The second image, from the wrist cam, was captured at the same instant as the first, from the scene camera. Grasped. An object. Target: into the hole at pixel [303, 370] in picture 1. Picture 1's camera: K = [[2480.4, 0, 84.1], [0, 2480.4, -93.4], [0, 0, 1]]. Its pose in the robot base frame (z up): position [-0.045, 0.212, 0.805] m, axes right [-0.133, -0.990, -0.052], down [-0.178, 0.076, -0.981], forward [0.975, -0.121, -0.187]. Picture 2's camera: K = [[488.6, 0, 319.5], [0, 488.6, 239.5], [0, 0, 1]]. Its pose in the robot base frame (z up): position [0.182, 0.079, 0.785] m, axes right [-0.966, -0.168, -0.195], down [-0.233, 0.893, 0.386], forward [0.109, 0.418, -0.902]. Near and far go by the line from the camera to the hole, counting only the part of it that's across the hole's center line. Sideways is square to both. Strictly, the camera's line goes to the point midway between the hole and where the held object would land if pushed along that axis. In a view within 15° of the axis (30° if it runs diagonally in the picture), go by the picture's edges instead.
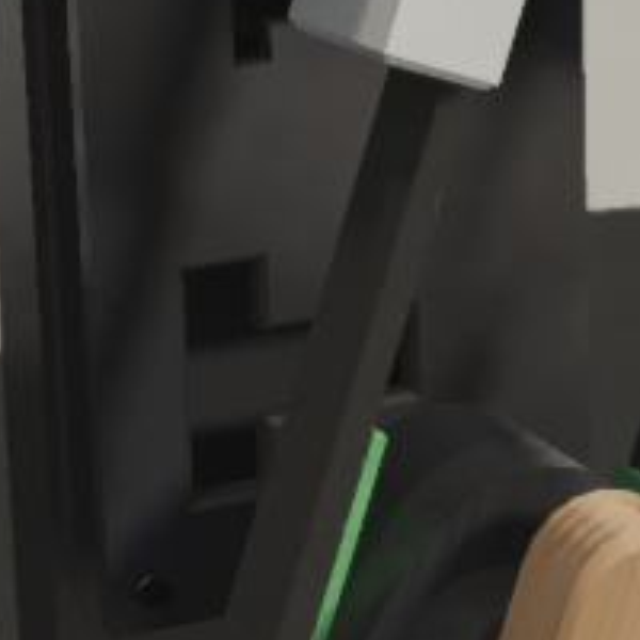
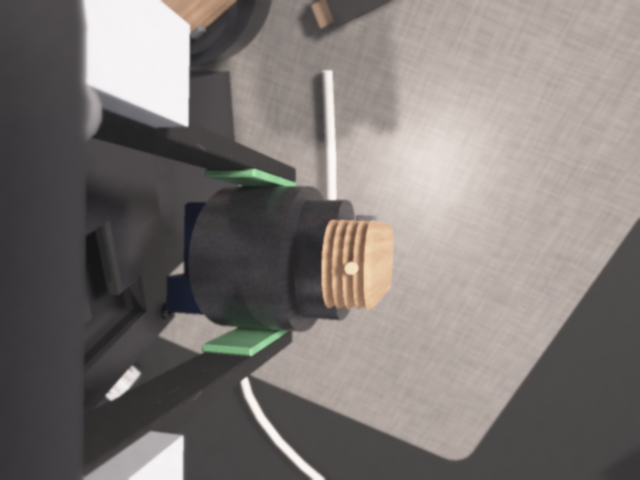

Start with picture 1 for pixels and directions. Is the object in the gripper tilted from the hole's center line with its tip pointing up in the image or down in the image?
Down
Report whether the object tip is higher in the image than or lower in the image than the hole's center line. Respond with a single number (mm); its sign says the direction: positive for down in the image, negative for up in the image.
+15.7
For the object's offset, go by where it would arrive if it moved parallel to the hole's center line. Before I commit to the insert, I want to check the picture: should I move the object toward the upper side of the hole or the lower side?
Move it toward the upper side in the picture.
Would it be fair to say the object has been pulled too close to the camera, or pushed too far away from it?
pushed
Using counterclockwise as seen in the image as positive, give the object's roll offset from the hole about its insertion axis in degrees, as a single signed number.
-22
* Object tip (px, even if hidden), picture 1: (350, 589)
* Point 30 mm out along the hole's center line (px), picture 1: (406, 458)
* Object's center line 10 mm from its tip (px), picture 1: (389, 621)
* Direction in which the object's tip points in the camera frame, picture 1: [-0.36, -0.13, 0.92]
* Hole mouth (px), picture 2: (105, 288)
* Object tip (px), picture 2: (192, 253)
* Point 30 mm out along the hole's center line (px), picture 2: (217, 299)
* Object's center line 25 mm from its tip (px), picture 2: (273, 256)
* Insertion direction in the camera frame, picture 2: [-0.98, -0.07, 0.18]
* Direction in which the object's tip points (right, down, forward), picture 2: [-0.97, -0.03, 0.23]
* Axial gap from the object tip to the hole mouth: 12.7 mm
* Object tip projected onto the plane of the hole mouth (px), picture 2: (152, 250)
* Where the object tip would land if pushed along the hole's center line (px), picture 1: (309, 547)
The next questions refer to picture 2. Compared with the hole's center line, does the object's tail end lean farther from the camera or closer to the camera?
Closer
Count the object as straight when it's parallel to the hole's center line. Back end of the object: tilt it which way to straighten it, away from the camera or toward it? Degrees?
Away from the camera, 3°
